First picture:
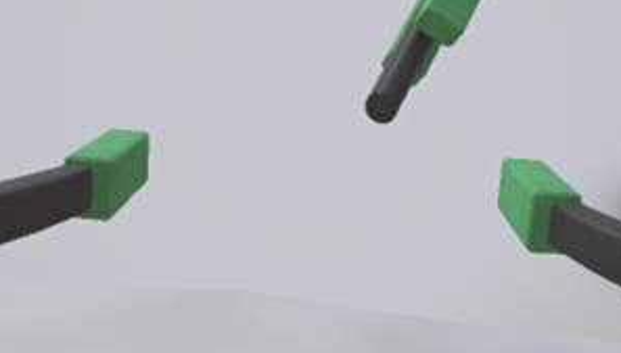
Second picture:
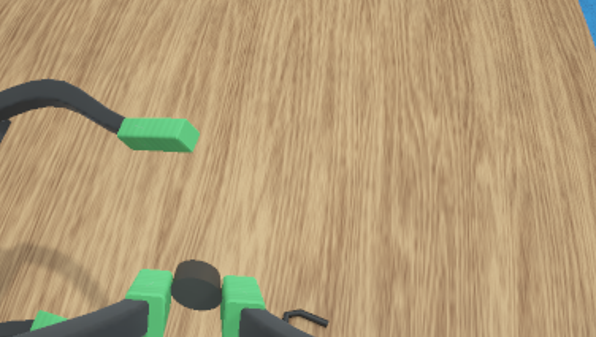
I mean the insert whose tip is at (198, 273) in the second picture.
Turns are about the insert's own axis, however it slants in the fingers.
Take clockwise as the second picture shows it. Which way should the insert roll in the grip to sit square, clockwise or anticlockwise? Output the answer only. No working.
anticlockwise
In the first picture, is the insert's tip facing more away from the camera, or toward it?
toward
